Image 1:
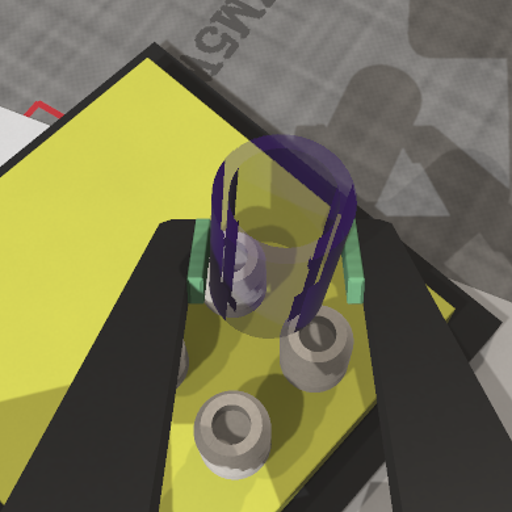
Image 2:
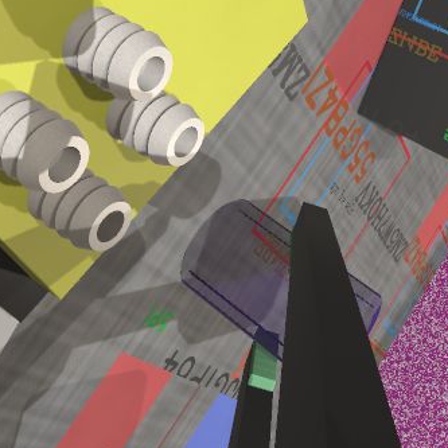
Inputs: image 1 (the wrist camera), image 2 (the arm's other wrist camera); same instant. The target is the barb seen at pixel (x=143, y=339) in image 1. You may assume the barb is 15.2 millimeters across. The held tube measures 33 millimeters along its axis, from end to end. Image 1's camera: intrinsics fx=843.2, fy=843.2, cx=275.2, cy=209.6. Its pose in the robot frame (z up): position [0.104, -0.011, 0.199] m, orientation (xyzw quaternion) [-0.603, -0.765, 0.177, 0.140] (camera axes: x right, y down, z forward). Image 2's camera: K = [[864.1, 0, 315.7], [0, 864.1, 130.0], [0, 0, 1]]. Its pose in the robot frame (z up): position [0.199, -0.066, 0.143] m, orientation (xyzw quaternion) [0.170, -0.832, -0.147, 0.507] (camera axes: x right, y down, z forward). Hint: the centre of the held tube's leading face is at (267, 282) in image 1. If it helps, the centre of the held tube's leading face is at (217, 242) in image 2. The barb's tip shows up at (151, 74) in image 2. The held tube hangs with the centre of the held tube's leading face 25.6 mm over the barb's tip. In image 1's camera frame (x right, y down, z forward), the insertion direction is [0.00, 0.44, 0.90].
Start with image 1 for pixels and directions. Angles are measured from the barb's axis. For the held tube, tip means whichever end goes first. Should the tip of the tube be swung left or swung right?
It should be swung right.
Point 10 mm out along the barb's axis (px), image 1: (135, 323)
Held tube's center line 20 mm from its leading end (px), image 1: (277, 234)
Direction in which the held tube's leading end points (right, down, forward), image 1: [-0.08, 0.44, 0.89]
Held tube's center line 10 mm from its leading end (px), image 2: (254, 271)
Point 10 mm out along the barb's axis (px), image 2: (187, 94)
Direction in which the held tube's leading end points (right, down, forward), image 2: [-0.77, -0.49, 0.41]
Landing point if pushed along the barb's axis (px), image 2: (126, 184)
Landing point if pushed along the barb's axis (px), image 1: (268, 328)

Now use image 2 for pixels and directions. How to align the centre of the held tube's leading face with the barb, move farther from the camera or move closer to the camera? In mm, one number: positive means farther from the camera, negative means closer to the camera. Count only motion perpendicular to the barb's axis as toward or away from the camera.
-12.5

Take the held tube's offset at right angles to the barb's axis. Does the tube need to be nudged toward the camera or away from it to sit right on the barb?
Toward it
